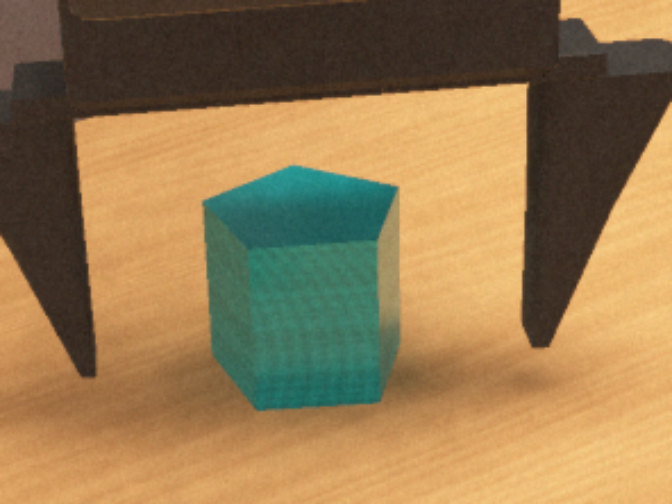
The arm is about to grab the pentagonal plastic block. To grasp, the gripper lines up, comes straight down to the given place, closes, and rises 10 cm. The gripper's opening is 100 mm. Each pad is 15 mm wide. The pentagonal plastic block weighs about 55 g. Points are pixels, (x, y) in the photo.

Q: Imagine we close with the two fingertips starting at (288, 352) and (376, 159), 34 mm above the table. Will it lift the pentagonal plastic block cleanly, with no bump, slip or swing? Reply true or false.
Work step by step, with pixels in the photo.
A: Way in: clear.
The fingers overlap it by 9 mm from their tips.
Width at the pads: 40 mm
Once gripped, the pads press on it about 20° from head-on.
Weight: about 55 g
Center of mass: (306, 287), 8 mm horizontally from the middle of where it's gripped
The pads can hold that.
Answer: true
